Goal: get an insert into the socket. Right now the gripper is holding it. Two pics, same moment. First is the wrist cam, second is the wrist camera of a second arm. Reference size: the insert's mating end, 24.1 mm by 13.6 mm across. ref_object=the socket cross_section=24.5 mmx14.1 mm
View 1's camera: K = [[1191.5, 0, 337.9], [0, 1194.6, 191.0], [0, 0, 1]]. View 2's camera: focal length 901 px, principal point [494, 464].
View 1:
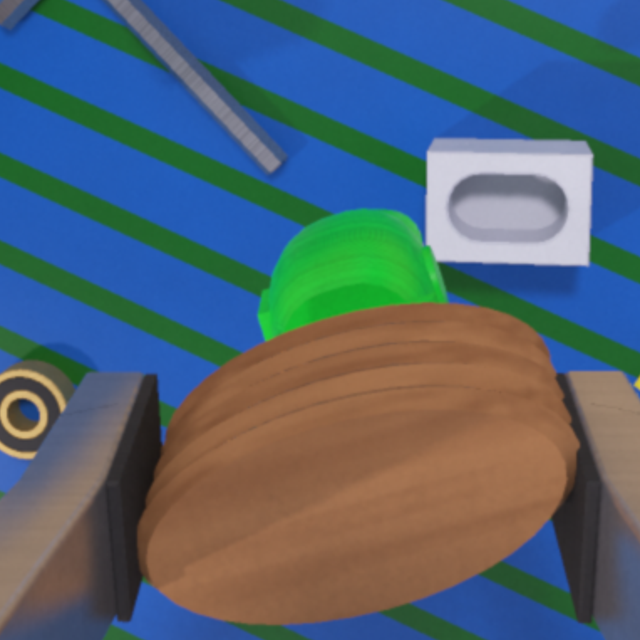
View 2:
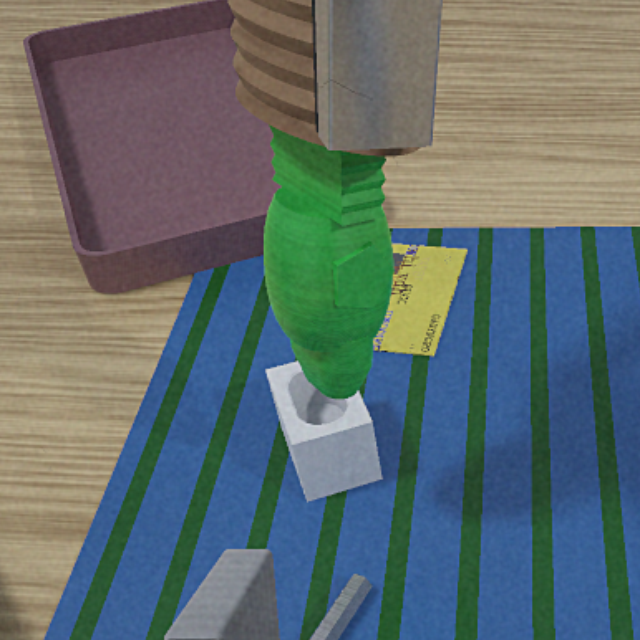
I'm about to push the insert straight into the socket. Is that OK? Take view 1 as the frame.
No. Tilt the insert's tail end 7° left and 10° up in the image, pivoting on its tip. Twist it 18° clockwise, as seen from its tail end. Shift the insert 27.6 mm right and 1.2 mm up in the image. Then guide it straight in.
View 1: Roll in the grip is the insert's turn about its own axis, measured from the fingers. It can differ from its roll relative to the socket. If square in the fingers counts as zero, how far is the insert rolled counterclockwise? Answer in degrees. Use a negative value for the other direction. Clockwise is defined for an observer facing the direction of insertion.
18
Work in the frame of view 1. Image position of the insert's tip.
[357, 237]
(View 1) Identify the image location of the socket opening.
[507, 208]
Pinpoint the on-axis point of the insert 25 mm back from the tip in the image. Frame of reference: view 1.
[356, 291]
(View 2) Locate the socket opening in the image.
[317, 394]
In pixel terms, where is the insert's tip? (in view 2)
[331, 382]
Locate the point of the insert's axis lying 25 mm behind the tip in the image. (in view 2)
[329, 289]
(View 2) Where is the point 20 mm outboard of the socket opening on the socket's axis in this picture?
[304, 339]
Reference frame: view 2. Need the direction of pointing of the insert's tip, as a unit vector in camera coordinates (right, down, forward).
[-0.09, 0.79, 0.61]
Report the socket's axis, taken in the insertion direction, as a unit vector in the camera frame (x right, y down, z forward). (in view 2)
[0.02, 0.67, 0.74]
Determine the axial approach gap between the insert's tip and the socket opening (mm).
27.1
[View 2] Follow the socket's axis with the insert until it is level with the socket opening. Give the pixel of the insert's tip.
[347, 458]
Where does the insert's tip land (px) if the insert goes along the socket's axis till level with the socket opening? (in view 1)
[373, 211]
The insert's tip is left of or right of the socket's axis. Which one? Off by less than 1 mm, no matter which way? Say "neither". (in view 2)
right
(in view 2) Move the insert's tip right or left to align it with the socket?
left
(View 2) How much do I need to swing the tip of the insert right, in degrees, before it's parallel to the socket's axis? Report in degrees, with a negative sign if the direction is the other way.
9
